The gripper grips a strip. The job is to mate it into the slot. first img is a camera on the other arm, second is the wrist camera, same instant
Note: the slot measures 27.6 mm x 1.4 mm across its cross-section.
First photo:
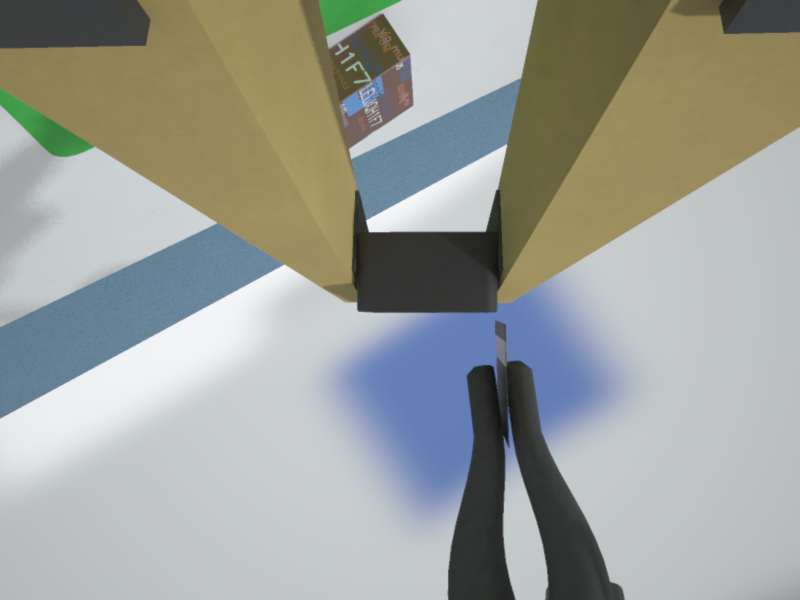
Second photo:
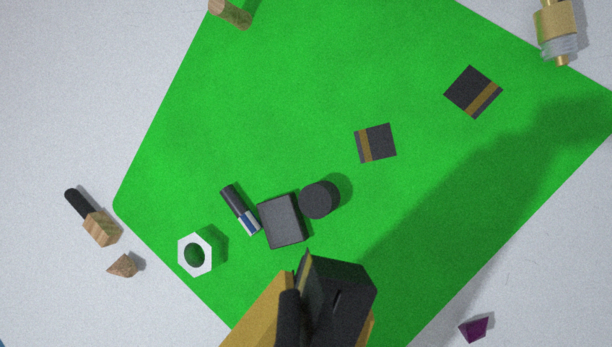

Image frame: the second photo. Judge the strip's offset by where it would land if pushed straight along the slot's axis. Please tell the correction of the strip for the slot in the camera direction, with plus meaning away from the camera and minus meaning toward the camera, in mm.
+23 mm
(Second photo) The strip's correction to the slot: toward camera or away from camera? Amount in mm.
Away from camera, 23 mm.
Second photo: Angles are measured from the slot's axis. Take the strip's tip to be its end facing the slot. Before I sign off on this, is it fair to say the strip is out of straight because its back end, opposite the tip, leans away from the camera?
No
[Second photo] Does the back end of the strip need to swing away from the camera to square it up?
Yes
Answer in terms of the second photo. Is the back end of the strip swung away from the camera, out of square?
No
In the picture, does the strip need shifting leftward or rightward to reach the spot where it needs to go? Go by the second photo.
It needs shifting rightward.
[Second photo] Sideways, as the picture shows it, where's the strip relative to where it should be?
Too far left
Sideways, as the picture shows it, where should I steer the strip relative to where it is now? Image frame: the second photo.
Further right
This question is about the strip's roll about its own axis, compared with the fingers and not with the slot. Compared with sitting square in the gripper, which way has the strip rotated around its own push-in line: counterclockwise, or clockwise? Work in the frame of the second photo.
It has rotated clockwise, by 15 degrees.
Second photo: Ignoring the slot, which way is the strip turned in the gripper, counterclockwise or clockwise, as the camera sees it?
It's turned clockwise in the gripper.
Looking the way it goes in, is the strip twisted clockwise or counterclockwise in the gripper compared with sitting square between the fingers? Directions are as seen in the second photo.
It's twisted clockwise in the gripper.
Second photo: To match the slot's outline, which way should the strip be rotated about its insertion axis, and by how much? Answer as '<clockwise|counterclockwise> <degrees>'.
clockwise 2
